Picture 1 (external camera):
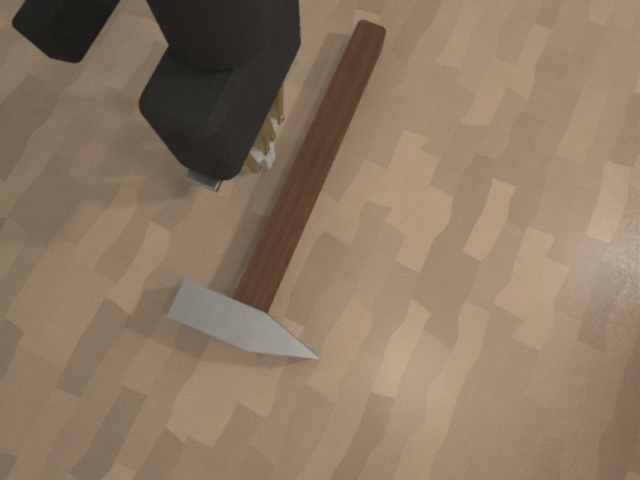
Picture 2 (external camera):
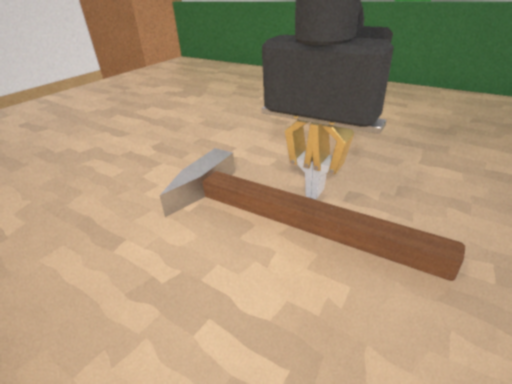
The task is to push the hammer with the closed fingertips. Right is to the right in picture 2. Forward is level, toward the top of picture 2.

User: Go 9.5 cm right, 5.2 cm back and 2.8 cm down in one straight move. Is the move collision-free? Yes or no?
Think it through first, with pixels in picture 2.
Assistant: Path of the gripper's tip: (315, 192) to (419, 242)
Height above the table: 0.8 cm to -2.0 cm
After 3.1 cm, a finger hits the table at (345, 199).
Answer: No
